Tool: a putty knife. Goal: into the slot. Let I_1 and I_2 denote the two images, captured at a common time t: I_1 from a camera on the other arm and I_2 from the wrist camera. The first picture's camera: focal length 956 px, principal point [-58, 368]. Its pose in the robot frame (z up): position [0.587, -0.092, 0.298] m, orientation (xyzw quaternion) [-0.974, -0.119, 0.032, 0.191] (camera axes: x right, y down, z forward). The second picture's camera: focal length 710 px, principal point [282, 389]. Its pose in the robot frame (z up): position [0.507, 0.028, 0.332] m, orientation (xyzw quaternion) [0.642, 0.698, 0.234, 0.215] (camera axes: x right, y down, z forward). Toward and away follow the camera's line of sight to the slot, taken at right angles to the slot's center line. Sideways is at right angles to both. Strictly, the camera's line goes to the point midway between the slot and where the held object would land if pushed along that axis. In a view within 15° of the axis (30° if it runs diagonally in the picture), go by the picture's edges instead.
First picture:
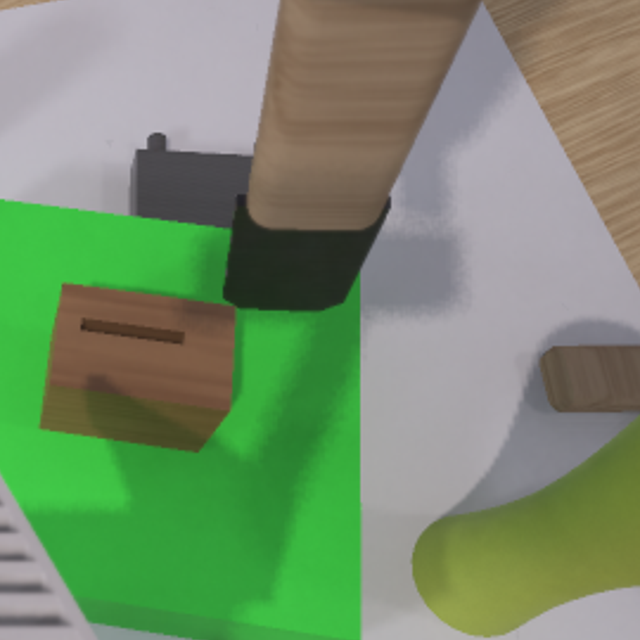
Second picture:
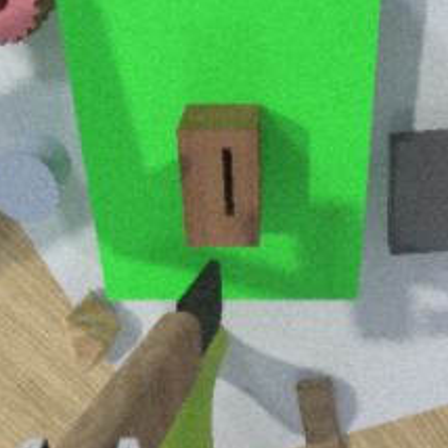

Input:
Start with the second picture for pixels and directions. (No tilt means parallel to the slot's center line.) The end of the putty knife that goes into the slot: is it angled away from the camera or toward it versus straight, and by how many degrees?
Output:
Away from the camera, 9°
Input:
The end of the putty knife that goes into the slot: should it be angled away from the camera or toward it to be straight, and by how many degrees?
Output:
Toward the camera, 9°
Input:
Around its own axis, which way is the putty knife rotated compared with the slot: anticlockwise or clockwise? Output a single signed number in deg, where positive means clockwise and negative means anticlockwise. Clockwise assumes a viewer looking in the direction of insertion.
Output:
-1
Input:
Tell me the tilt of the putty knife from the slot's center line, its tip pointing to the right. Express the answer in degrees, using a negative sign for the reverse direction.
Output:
9
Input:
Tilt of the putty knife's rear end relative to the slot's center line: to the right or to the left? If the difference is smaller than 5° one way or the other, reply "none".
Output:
Left
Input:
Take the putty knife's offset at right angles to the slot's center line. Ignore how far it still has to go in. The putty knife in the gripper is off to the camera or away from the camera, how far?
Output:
Away from the camera, 28.2 mm.
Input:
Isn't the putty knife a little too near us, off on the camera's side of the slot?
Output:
No
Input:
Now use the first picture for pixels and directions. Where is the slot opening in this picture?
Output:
[132, 331]
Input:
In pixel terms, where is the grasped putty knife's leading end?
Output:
[278, 308]
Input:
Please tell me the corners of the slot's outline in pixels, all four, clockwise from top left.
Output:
[82, 317], [184, 332], [183, 344], [80, 330]
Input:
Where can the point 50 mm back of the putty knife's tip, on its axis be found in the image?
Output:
[308, 211]
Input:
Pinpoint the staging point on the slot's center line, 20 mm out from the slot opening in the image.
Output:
[146, 295]
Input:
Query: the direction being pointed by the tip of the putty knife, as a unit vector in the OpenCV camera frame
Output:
[0.22, 0.28, 0.93]
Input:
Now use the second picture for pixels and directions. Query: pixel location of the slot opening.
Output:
[228, 183]
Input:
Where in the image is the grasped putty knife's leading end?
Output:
[220, 286]
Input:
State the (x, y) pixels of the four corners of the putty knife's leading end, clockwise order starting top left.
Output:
[217, 264], [220, 264], [222, 308], [219, 308]
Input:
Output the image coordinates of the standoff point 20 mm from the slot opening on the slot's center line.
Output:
[224, 204]
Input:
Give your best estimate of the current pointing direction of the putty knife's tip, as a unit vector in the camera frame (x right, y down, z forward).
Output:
[0.13, -0.44, 0.89]
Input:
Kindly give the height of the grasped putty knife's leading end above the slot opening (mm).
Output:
27.4 mm
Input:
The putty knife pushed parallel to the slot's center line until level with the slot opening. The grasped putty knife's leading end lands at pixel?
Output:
[225, 252]
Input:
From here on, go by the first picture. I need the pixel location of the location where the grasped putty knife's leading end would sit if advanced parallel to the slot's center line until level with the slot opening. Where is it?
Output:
[244, 356]
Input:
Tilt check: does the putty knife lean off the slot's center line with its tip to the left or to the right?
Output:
Right
